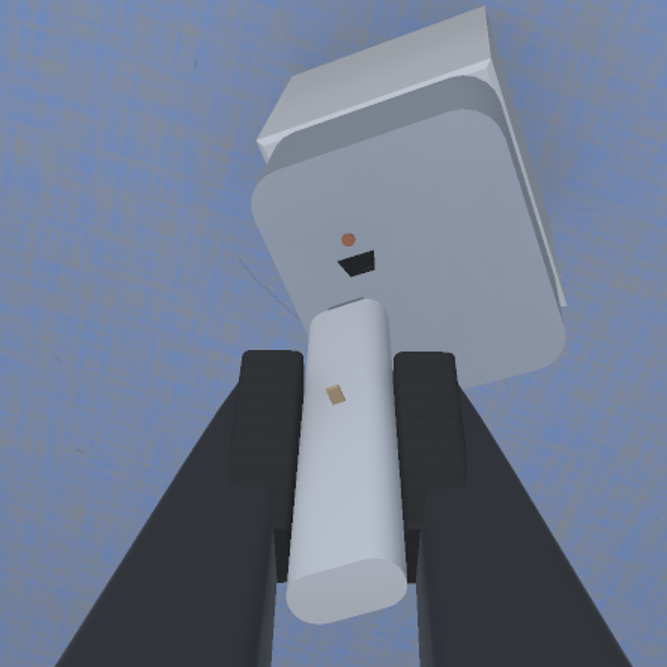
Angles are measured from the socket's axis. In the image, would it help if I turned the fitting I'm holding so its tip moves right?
Yes
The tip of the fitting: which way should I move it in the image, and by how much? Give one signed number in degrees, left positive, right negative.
-5°
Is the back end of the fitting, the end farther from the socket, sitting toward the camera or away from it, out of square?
Toward the camera
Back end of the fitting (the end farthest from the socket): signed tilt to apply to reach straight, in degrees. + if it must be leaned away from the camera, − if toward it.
3°
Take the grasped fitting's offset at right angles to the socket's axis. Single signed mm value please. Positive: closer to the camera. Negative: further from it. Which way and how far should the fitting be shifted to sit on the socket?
3
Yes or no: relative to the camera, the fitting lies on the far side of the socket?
Yes
